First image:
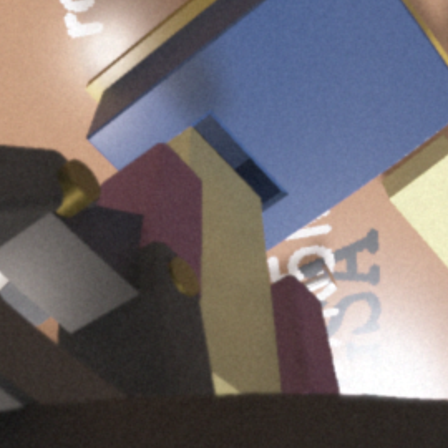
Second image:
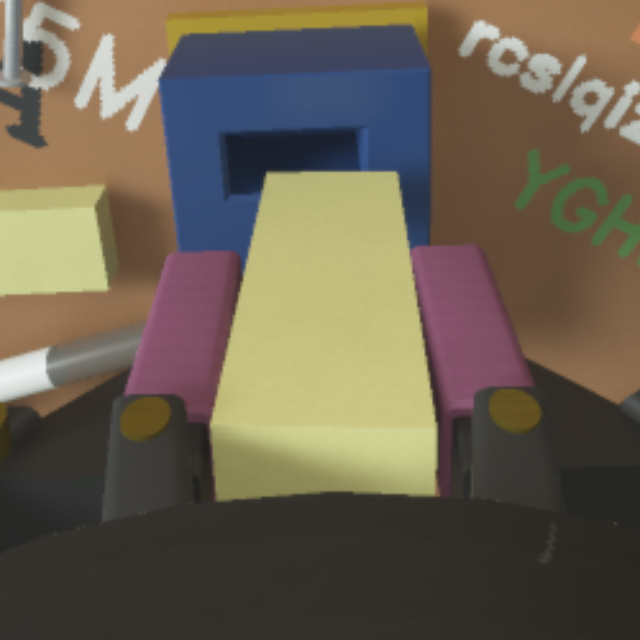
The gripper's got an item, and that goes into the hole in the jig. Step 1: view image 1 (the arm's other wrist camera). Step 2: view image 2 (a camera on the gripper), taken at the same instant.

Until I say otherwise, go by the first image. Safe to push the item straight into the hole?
Not yet. Tilt the item's rear end 3.4° toward the viewer, pivoting on its tip. Shift the item 0.3 cm to the right and 0.5 cm away from the viewer. Then slide it straight in.
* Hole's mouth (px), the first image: (224, 172)
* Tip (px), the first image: (208, 176)
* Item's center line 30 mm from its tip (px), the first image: (207, 291)
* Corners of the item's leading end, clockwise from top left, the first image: (153, 151), (190, 125), (260, 198), (223, 221)
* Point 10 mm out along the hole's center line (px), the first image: (226, 199)
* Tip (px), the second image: (332, 197)
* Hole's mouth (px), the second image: (295, 165)
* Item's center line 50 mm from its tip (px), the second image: (323, 465)
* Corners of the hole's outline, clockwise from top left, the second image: (224, 137), (362, 131), (363, 192), (230, 197)
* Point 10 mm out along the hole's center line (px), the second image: (293, 195)
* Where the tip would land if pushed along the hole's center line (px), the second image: (330, 167)
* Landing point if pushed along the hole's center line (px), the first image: (207, 150)
